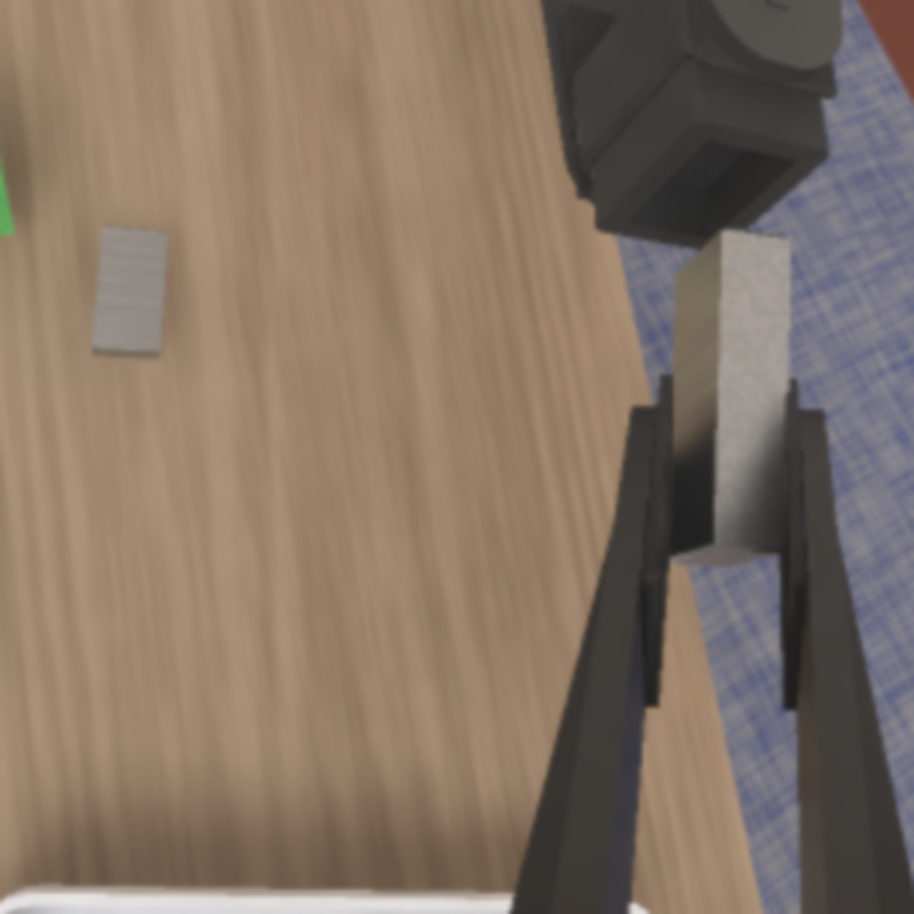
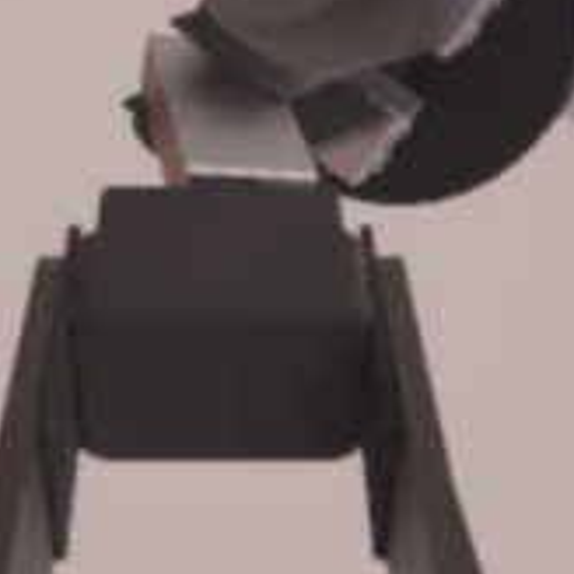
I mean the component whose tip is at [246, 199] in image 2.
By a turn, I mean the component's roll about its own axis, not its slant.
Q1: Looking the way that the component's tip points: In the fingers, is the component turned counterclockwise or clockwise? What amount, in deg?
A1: 20 degrees clockwise
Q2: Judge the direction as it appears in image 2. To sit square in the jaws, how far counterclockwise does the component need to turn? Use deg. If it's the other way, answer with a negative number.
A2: -20
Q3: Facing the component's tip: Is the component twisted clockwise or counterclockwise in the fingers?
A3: Counterclockwise
